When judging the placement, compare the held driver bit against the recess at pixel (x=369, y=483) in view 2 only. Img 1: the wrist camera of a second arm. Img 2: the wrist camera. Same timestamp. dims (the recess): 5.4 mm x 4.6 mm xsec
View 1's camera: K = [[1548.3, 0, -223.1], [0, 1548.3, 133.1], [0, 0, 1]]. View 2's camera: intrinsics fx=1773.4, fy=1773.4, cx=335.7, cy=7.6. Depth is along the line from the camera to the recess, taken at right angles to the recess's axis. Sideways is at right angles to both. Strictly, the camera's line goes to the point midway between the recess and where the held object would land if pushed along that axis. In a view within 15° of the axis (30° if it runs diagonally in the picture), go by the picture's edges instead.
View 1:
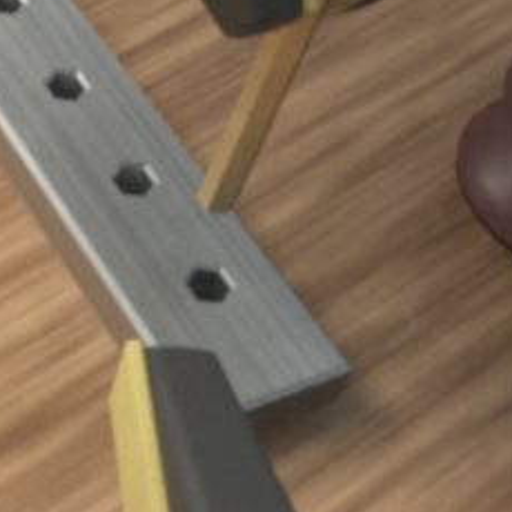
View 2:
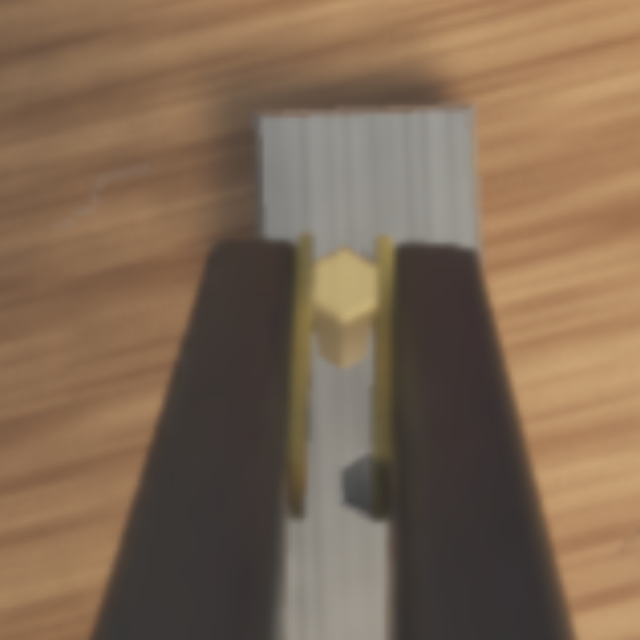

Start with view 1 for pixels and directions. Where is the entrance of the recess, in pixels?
[134, 179]
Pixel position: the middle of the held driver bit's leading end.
[215, 201]
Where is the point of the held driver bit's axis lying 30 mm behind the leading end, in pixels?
[289, 34]
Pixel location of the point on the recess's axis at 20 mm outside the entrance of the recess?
[166, 71]
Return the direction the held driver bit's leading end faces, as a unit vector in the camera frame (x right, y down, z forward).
[-0.03, 0.60, 0.80]
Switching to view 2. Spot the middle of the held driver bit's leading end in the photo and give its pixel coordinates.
[342, 343]
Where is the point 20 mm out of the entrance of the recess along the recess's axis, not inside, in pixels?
[370, 501]
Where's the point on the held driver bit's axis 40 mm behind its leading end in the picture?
[343, 295]
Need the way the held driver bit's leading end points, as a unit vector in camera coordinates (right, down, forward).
[0.00, 0.26, 0.97]
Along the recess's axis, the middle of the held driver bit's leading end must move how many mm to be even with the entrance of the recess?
9.0 mm
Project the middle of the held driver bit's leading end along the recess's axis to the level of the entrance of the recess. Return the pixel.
[343, 344]
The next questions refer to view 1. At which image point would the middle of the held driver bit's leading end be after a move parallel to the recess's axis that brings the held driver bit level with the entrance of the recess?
[199, 246]
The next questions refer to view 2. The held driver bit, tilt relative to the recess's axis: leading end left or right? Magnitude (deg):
Left, 1 degree
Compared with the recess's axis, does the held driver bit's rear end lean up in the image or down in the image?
Up
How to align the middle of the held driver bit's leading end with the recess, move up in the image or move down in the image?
Down
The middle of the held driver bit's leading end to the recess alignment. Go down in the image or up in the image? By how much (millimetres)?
Down, 12.1 mm
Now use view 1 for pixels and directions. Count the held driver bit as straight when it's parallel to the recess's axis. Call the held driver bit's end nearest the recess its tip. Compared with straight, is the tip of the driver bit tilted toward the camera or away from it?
The tip is tilted 3° away from the camera.
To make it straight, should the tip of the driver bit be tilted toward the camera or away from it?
The tip should be tilted 3° toward the camera.
